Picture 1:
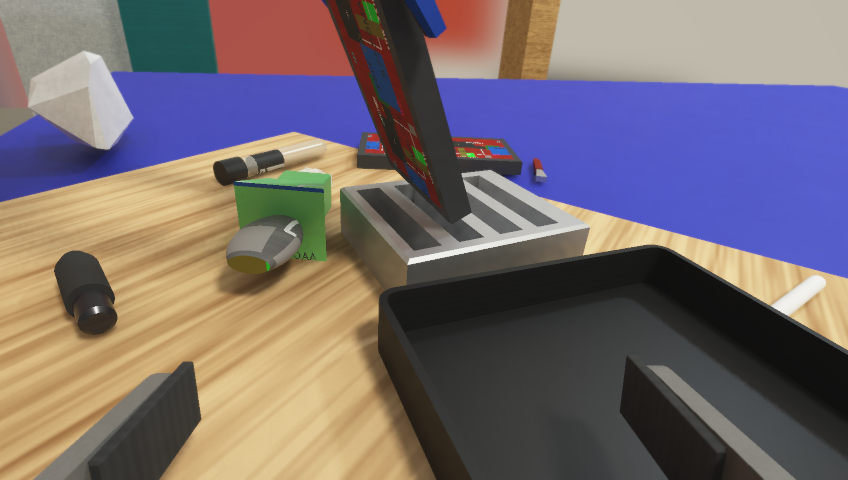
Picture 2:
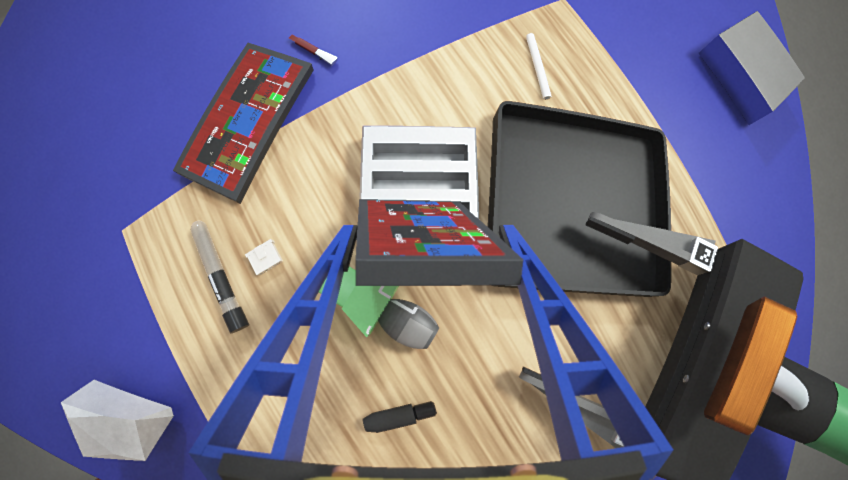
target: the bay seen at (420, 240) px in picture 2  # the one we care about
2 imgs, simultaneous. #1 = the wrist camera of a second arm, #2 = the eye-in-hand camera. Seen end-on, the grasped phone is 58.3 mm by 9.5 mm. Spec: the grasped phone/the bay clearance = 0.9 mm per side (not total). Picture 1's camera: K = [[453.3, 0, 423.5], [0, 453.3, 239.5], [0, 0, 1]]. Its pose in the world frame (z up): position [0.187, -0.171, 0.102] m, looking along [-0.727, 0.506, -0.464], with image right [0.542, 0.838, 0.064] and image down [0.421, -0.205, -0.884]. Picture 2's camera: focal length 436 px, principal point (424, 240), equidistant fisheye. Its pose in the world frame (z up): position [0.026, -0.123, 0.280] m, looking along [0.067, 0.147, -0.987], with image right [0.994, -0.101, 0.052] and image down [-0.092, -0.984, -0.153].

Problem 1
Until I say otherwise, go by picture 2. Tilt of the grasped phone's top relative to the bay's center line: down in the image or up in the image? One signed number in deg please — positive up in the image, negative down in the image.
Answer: -24

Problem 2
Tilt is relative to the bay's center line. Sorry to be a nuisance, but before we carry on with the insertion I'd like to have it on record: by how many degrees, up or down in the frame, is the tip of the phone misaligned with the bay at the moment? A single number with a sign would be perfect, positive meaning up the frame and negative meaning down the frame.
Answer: +24°

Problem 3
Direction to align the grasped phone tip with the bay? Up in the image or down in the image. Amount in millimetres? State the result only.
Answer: 18.3 mm down

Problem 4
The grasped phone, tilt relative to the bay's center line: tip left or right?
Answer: Left

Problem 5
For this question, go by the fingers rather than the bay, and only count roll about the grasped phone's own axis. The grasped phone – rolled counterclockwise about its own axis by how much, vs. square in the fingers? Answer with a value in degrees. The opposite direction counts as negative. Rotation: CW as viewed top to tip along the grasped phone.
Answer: -3

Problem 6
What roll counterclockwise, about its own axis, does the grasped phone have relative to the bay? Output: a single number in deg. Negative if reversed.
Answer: -1

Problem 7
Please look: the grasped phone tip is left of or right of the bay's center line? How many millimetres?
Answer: 7.2 mm left

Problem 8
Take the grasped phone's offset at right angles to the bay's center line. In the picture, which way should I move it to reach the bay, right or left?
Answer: right
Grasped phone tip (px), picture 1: (426, 186)
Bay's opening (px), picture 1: (394, 214)
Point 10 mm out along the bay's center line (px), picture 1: (395, 192)
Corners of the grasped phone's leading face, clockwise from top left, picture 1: (390, 165), (407, 156), (472, 213), (451, 225)
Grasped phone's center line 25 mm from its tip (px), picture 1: (410, 137)
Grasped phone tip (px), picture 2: (409, 207)
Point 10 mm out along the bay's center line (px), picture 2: (421, 237)
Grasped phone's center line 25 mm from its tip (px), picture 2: (413, 217)
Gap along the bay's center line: 7.4 mm
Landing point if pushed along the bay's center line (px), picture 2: (408, 210)
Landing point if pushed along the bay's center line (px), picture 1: (425, 202)
